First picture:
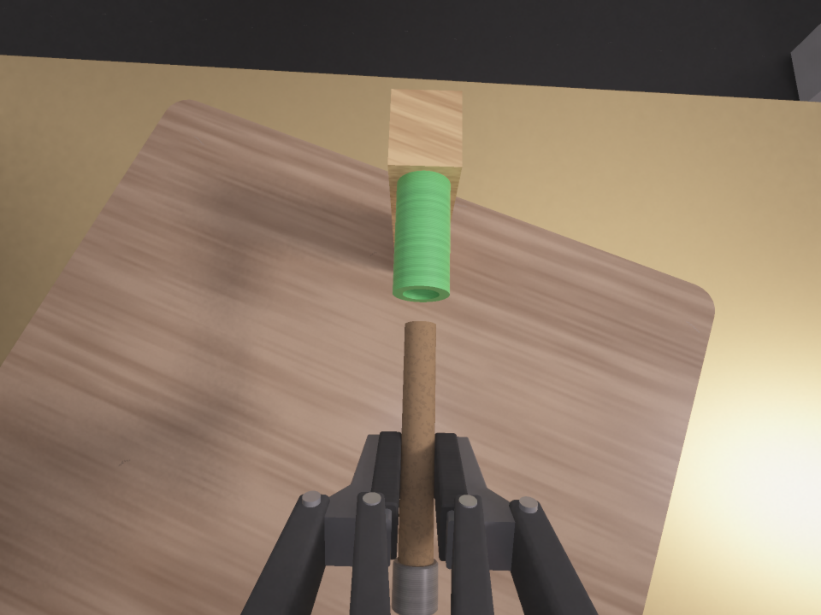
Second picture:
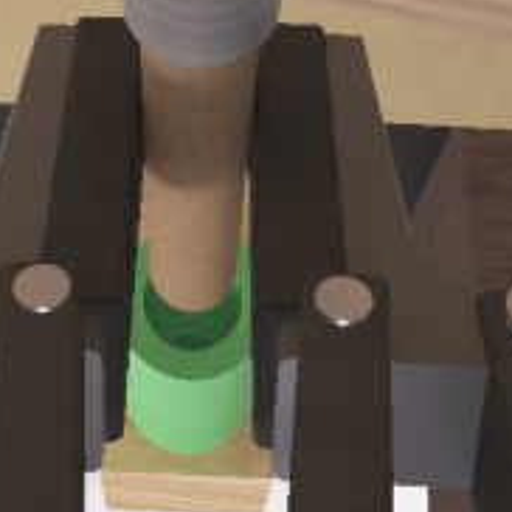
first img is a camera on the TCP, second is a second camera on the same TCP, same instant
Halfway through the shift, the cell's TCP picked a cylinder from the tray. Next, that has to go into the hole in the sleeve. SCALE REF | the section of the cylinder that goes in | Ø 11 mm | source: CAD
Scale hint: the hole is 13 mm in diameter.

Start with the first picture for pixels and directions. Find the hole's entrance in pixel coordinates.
(421, 294)
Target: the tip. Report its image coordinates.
(420, 324)
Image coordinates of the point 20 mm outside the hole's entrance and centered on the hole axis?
(419, 350)
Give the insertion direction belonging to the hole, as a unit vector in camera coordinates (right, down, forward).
[0.03, -0.97, 0.26]
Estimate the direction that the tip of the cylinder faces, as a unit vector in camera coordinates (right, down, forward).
[0.03, -0.97, 0.26]
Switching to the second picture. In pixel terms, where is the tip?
(193, 266)
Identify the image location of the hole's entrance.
(192, 299)
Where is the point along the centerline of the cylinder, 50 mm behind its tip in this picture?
(197, 108)
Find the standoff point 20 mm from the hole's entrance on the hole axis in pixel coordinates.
(194, 250)
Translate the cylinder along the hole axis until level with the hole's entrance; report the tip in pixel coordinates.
(192, 292)
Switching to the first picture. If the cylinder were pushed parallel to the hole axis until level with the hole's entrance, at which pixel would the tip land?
(421, 295)
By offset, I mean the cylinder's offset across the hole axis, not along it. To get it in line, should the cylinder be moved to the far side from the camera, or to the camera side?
To the camera side, 0.9 mm.
